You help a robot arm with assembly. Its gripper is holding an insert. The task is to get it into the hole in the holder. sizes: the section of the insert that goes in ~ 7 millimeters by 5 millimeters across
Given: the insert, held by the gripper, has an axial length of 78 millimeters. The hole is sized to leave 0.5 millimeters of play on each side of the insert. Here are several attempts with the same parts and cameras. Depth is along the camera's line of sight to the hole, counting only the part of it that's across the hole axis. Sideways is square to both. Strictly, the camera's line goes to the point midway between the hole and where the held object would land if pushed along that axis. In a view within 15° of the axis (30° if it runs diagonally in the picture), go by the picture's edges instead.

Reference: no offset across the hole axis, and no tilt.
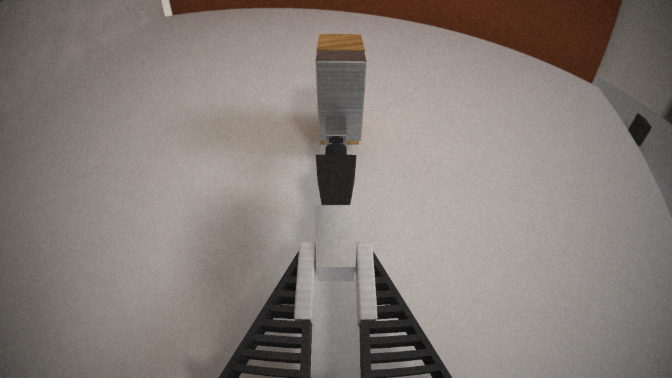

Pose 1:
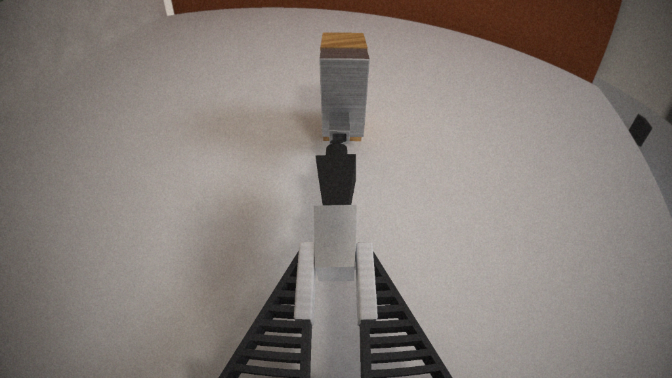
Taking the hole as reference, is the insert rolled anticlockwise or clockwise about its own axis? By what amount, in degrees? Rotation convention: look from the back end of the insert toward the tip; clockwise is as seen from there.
Anticlockwise, 3°
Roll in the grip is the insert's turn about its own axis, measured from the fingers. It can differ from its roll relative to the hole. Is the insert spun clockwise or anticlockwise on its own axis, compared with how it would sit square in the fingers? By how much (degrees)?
Anticlockwise, 3°
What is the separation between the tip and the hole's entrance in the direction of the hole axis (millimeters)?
4.8 mm

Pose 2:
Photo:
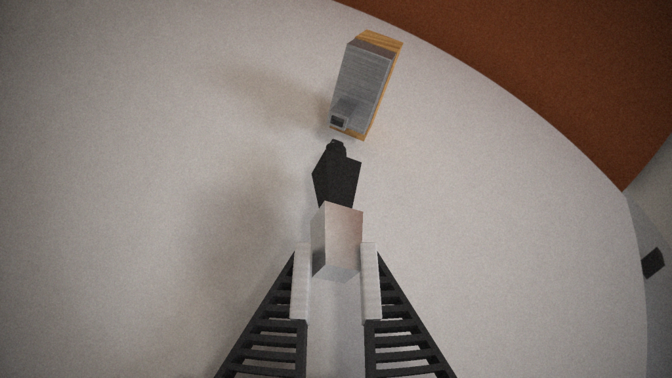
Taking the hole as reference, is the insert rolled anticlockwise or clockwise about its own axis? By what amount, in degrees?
Clockwise, 12°
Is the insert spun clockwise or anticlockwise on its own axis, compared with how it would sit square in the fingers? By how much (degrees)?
Clockwise, 25°
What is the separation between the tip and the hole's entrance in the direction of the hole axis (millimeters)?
12.5 mm

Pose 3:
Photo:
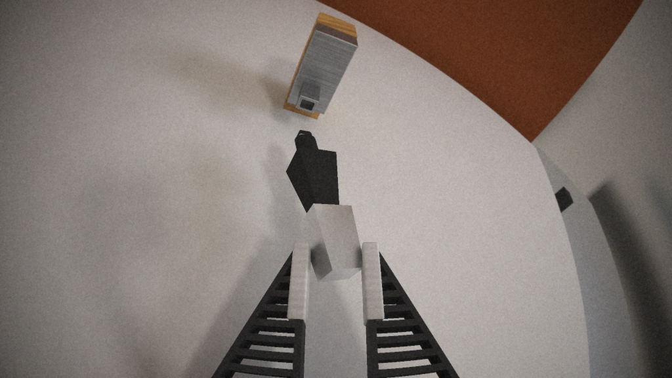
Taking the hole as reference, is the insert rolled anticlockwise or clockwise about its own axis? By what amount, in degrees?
Clockwise, 3°
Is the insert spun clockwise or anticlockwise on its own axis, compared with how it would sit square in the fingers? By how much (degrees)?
Clockwise, 27°
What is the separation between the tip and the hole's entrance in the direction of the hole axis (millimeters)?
26.9 mm

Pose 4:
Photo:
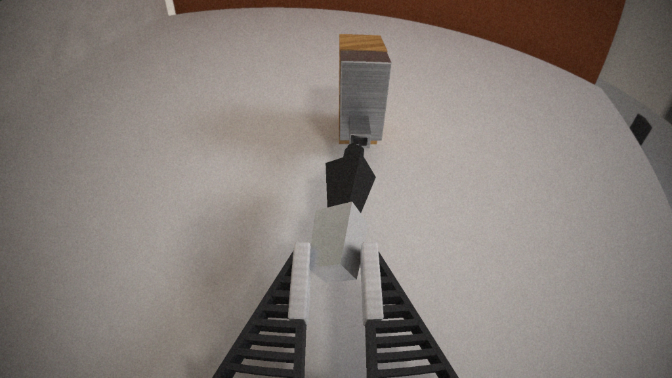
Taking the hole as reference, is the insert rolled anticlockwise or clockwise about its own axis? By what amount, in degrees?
Anticlockwise, 30°
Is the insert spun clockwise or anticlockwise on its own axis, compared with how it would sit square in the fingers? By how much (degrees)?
Anticlockwise, 30°
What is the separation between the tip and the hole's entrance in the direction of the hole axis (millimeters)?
2.5 mm

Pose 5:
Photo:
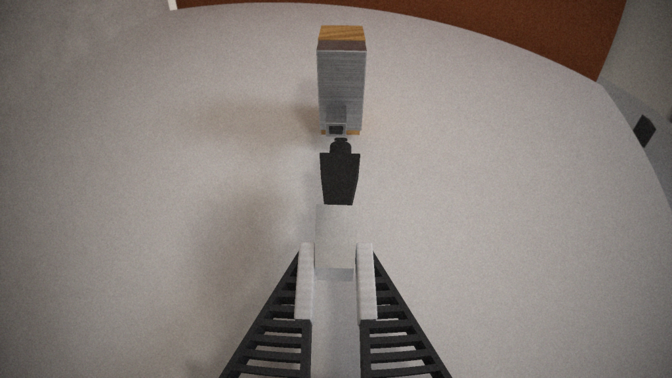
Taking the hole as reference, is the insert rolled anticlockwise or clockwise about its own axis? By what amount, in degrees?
0°
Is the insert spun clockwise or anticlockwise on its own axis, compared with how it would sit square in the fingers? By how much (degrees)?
0°
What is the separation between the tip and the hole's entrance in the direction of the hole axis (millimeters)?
6.2 mm

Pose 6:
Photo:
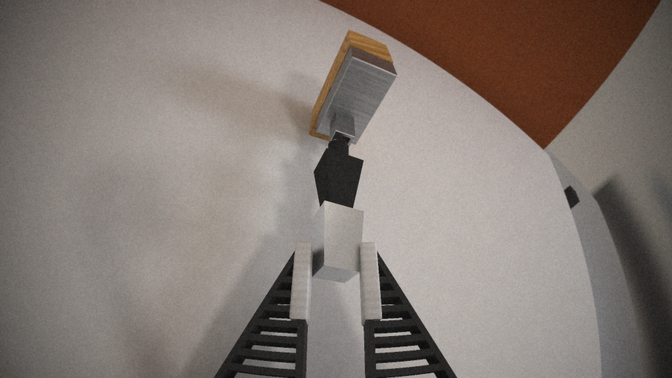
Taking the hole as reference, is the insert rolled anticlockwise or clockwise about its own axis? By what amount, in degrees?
Clockwise, 1°
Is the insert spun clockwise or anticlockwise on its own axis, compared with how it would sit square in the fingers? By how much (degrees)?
Clockwise, 23°
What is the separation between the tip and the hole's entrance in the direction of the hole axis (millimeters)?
0.2 mm

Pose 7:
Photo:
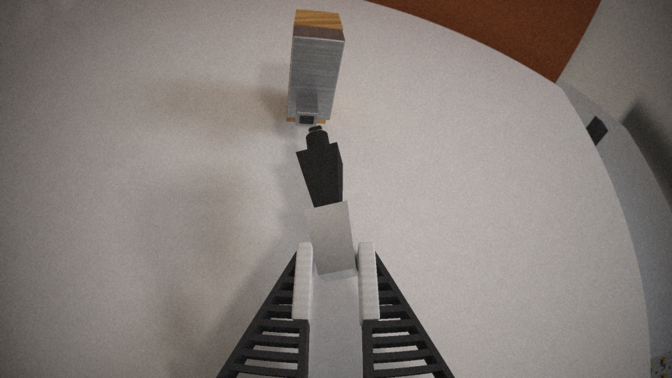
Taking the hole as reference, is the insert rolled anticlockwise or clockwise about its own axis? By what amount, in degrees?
Anticlockwise, 20°
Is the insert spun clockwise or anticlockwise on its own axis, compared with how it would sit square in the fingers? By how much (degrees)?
Anticlockwise, 10°
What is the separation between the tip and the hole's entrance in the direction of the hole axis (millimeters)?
7.5 mm
